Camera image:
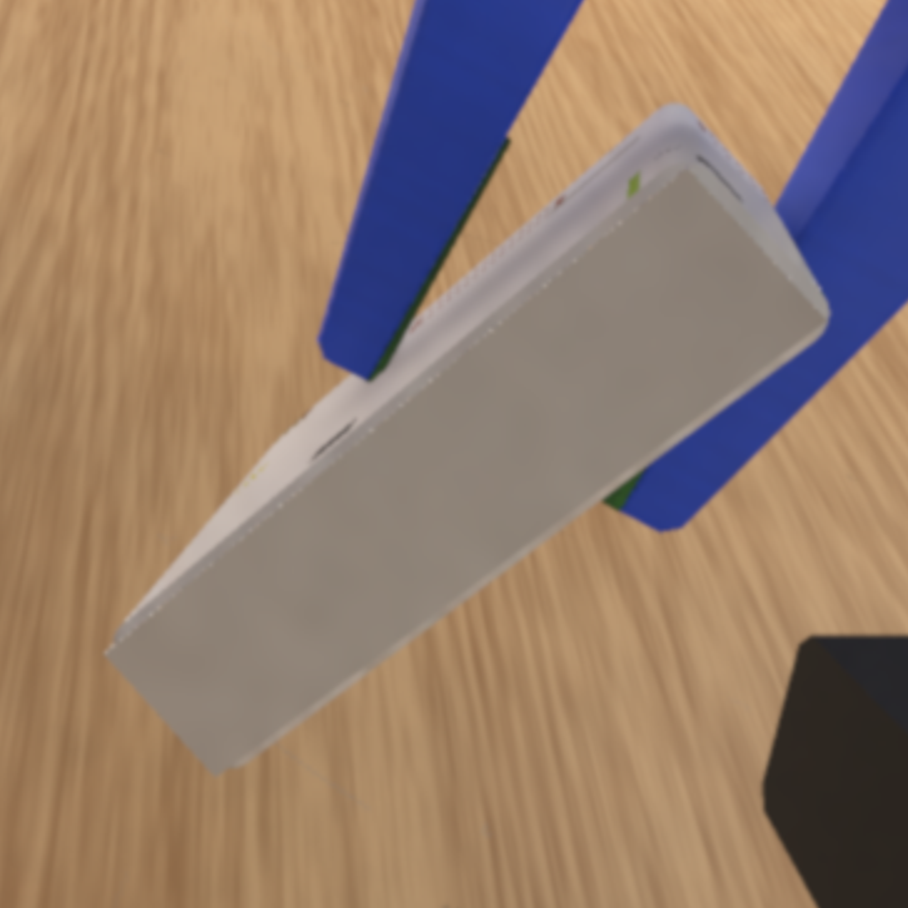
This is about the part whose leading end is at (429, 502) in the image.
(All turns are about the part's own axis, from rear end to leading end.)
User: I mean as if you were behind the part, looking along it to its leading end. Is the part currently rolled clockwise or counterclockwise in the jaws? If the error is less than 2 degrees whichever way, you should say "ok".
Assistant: Counterclockwise
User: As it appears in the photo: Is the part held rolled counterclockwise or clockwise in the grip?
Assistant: Clockwise
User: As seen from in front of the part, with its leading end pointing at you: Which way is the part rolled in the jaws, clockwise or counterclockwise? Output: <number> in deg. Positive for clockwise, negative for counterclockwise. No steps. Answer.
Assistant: 19
